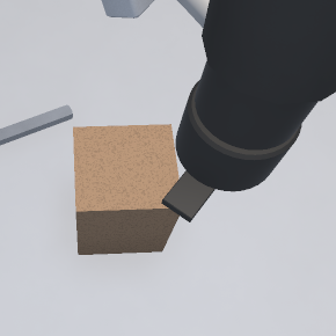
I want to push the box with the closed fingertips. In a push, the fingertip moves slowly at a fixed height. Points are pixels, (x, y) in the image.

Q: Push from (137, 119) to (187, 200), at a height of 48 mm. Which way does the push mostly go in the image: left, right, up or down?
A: down

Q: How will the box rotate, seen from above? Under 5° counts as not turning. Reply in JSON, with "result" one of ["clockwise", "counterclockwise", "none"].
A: {"result": "clockwise"}
